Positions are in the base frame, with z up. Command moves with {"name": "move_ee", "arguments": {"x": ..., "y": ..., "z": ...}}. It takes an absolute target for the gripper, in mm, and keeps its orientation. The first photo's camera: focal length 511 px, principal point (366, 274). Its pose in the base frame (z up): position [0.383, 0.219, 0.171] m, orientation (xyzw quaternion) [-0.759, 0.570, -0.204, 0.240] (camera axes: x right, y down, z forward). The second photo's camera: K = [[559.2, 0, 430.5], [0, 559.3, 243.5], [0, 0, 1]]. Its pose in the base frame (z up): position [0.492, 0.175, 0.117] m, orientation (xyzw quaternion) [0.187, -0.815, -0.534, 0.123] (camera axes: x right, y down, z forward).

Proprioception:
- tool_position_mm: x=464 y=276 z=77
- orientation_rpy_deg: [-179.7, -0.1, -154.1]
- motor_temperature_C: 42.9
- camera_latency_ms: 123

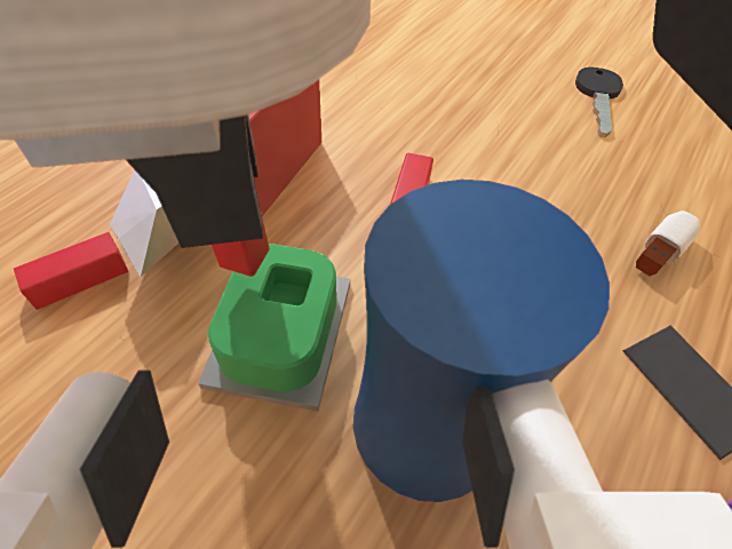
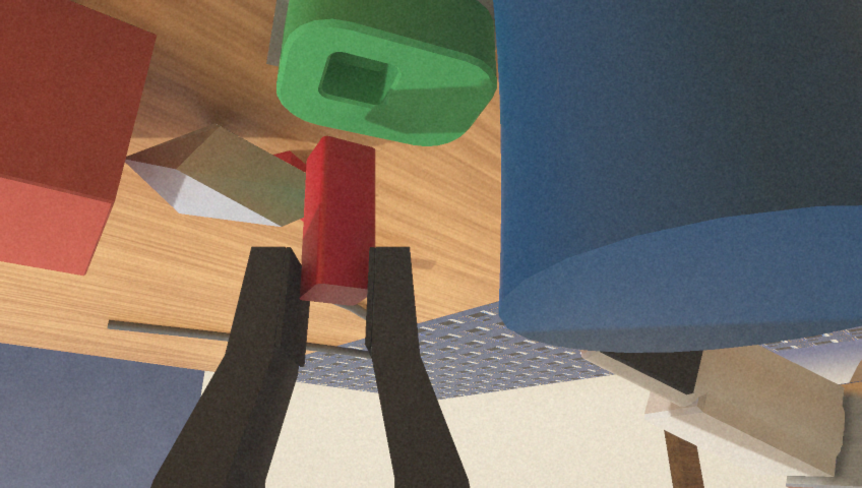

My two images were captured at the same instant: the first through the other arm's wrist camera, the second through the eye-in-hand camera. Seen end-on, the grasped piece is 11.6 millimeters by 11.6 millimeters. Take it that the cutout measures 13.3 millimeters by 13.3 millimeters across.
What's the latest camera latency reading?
123 ms
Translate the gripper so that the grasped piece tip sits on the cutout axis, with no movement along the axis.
{"name": "move_ee", "arguments": {"x": 465, "y": 264, "z": 77}}
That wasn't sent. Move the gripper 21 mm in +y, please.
{"name": "move_ee", "arguments": {"x": 464, "y": 297, "z": 77}}
